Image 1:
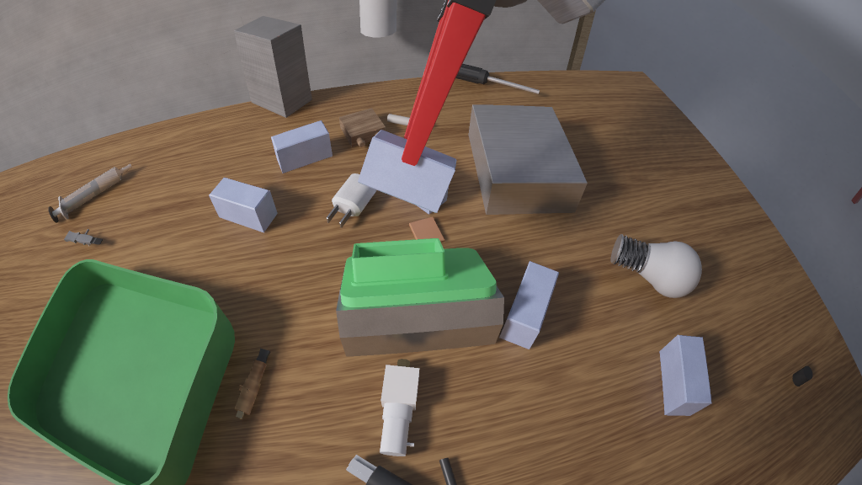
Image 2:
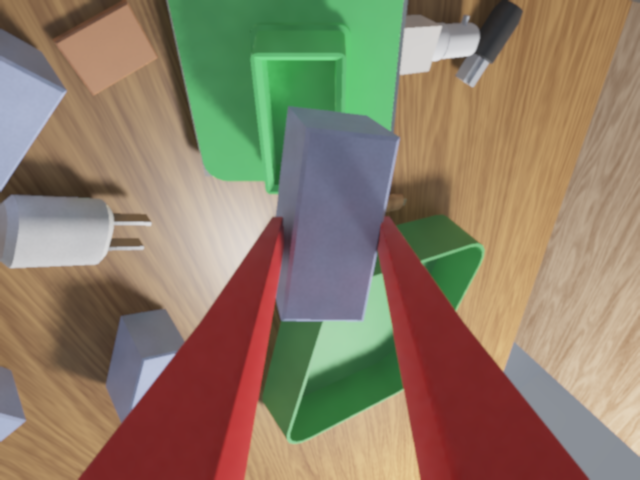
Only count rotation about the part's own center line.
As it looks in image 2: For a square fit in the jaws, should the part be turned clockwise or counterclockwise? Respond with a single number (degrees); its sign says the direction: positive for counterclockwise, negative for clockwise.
9
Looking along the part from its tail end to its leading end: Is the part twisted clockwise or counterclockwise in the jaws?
Clockwise
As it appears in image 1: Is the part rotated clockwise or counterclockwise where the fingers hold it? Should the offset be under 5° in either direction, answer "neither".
Clockwise
